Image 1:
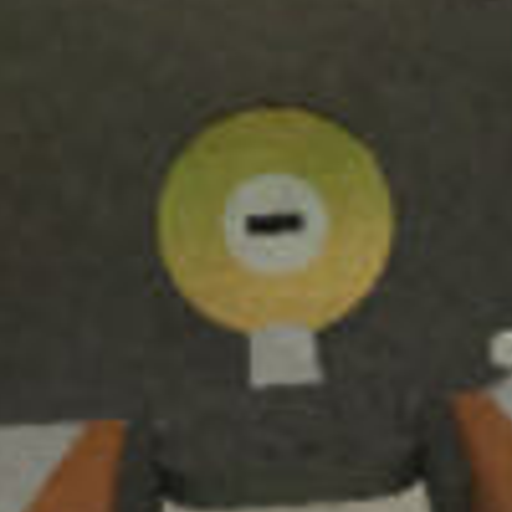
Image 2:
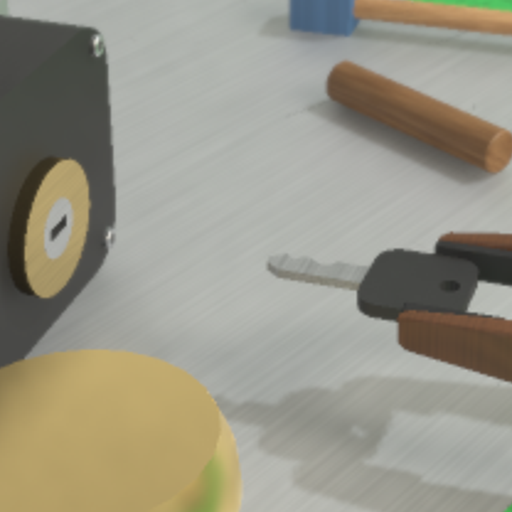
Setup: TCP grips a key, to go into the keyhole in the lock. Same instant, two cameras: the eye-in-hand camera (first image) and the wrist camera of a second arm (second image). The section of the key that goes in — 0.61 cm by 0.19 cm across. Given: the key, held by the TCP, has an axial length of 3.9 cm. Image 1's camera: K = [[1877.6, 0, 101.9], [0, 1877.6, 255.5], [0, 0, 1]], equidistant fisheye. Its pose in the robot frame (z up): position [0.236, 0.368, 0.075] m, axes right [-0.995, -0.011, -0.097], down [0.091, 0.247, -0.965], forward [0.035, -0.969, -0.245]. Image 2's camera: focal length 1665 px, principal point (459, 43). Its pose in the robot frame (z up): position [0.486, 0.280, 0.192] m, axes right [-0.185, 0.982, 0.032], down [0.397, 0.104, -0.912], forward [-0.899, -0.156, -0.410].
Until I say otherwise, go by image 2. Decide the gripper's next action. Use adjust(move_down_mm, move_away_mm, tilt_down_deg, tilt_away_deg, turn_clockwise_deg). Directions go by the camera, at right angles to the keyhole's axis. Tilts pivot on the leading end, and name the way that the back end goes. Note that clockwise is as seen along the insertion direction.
adjust(0.0, 0.1, 0, 0, 0)
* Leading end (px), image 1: (282, 332)
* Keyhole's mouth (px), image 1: (275, 224)
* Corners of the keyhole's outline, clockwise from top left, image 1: (245, 215), (303, 211), (304, 232), (247, 236)
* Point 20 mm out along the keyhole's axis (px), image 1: (278, 268)
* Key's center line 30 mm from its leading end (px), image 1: (290, 444)
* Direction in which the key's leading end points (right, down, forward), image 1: [0.07, -0.25, 0.97]
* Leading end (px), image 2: (268, 262)
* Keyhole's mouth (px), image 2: (58, 228)
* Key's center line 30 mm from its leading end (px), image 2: (421, 288)
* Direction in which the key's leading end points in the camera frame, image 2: [-0.97, -0.13, 0.21]
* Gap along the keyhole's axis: 43.2 mm
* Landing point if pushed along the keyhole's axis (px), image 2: (58, 228)
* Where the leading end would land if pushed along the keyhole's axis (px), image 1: (274, 223)
